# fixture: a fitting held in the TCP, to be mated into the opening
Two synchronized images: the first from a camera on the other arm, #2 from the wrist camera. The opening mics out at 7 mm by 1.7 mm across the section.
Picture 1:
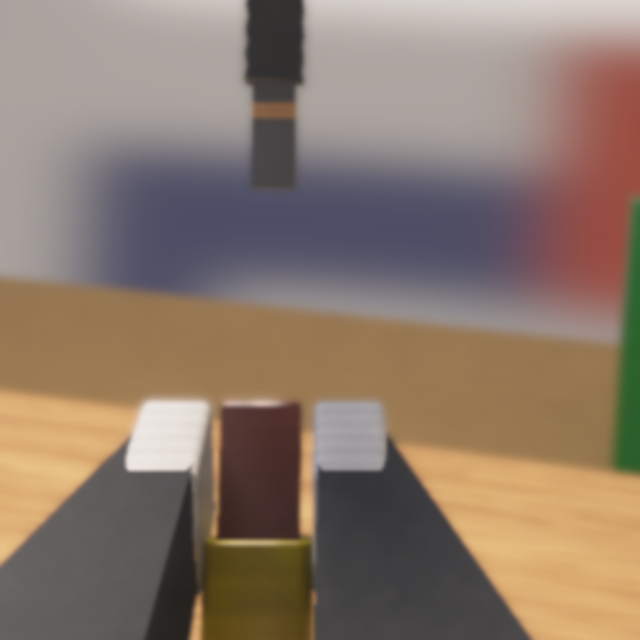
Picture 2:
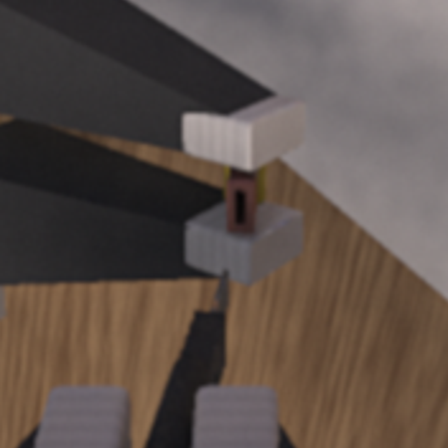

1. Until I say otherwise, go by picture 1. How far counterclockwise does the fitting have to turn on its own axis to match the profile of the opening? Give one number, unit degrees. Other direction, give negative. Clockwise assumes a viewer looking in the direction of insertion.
0
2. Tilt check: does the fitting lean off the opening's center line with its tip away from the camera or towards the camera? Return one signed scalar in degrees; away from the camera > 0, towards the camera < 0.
4
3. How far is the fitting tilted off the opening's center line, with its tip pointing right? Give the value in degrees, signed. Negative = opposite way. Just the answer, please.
0
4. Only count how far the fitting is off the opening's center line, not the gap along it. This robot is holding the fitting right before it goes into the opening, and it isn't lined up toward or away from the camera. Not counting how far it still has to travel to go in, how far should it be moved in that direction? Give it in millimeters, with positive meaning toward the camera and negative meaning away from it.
-1 mm
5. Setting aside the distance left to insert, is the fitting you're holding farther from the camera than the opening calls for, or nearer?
Nearer
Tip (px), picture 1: (273, 189)
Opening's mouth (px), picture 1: (262, 401)
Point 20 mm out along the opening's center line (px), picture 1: (265, 244)
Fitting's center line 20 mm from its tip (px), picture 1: (275, 46)
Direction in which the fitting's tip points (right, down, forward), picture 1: [0.00, 0.98, -0.21]
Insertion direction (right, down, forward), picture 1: [0.00, 0.96, -0.29]
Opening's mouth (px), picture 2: (240, 207)
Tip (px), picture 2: (225, 287)
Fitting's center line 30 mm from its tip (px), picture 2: (191, 401)
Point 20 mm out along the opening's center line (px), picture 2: (233, 259)
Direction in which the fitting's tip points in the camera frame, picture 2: [0.13, -0.27, 0.95]
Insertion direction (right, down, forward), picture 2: [0.06, -0.27, 0.96]
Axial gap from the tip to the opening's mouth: 27 mm
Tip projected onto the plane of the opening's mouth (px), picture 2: (236, 212)
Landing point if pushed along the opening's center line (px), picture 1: (269, 401)
